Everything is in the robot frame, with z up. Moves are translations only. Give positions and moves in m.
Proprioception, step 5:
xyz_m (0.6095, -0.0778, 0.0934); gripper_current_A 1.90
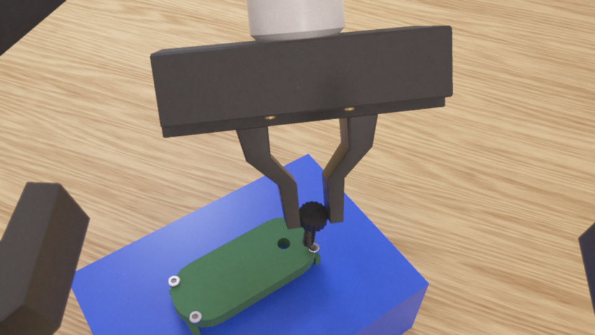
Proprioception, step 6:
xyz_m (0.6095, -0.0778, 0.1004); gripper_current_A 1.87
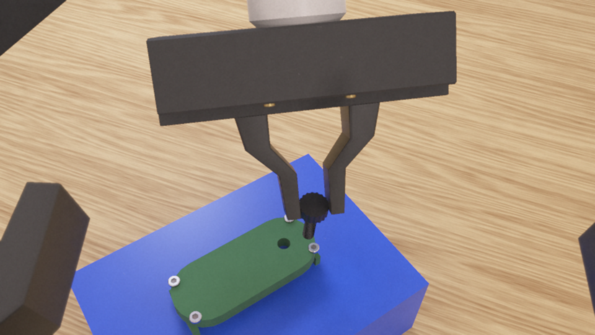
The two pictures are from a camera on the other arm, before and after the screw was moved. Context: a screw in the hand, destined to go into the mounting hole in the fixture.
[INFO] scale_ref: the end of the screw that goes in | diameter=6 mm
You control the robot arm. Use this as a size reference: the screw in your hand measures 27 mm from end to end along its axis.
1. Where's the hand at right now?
(0.6095, -0.0778, 0.1004)
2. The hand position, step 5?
(0.6095, -0.0778, 0.0934)
